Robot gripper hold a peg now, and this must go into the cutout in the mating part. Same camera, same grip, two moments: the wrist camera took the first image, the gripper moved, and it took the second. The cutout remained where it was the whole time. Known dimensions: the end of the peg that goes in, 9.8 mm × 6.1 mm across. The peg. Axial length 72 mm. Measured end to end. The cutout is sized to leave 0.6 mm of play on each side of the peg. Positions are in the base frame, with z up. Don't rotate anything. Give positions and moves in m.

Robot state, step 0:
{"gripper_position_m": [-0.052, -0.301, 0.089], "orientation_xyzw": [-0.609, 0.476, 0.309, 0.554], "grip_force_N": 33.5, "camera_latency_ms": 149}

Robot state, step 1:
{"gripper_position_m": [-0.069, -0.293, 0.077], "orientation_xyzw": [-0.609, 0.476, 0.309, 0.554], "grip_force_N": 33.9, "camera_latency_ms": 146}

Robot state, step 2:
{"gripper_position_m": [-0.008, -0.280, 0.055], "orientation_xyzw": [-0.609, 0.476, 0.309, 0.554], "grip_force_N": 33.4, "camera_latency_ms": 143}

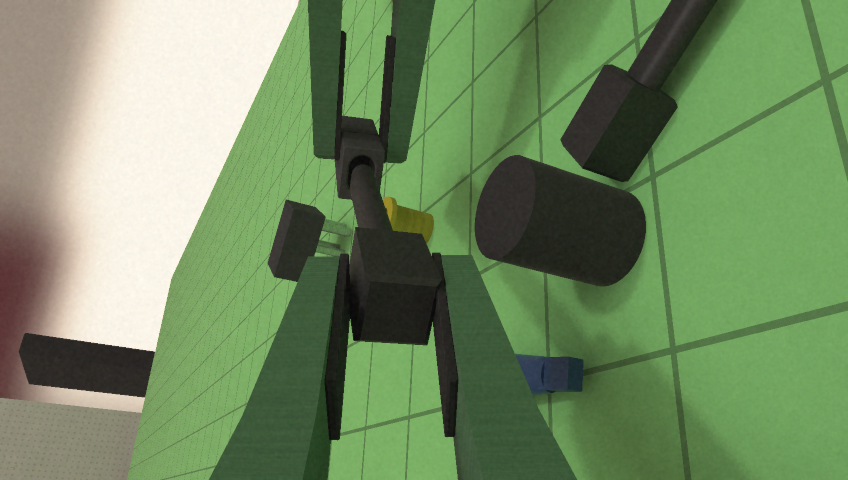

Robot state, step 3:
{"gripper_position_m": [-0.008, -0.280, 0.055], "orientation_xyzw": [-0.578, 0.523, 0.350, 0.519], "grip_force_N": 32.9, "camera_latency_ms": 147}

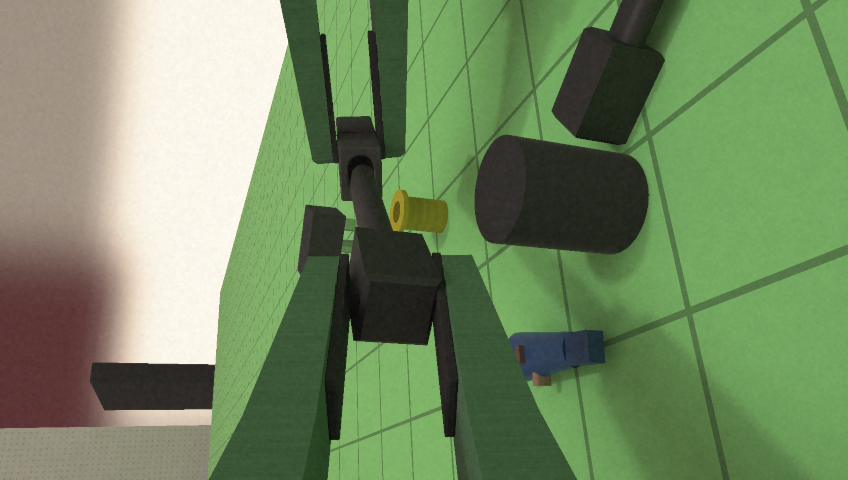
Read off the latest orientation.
[-0.578, 0.523, 0.350, 0.519]
